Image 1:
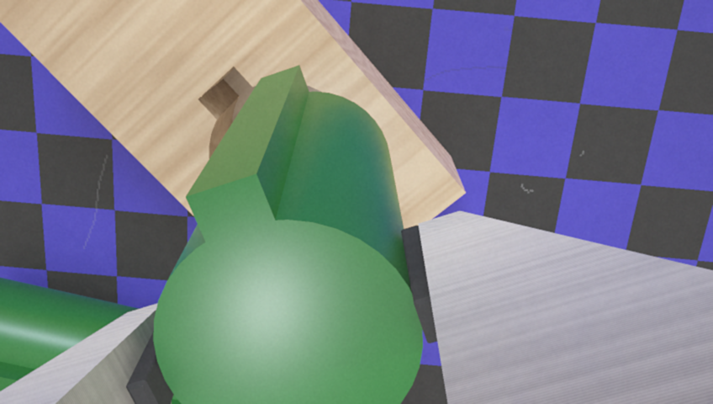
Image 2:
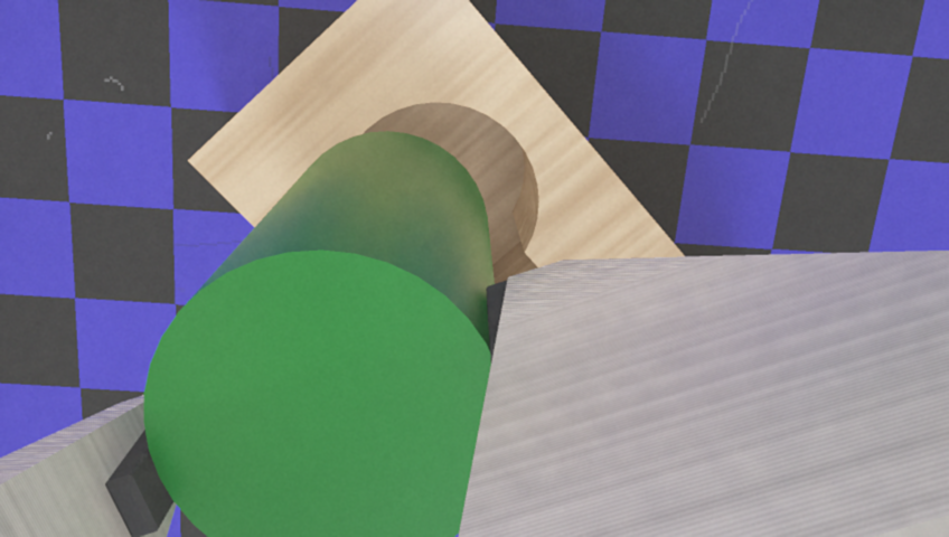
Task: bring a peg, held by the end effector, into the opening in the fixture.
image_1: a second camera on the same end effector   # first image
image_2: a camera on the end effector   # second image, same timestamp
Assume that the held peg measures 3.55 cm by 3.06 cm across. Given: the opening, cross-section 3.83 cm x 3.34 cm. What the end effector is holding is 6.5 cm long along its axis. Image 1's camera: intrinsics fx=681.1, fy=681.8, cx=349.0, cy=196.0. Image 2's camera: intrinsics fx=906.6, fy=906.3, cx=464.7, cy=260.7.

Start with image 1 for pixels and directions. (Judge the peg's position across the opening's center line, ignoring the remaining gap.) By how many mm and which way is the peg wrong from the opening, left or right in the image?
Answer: 7 mm right
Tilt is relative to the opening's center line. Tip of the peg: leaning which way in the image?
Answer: Left
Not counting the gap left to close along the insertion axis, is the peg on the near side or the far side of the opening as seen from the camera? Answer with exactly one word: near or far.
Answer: near
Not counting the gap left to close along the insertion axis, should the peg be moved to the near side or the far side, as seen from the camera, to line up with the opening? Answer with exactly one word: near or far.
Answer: far
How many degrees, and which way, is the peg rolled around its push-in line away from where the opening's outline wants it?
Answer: 23° clockwise.
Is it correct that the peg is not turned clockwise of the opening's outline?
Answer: No
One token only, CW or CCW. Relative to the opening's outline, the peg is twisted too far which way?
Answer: CW
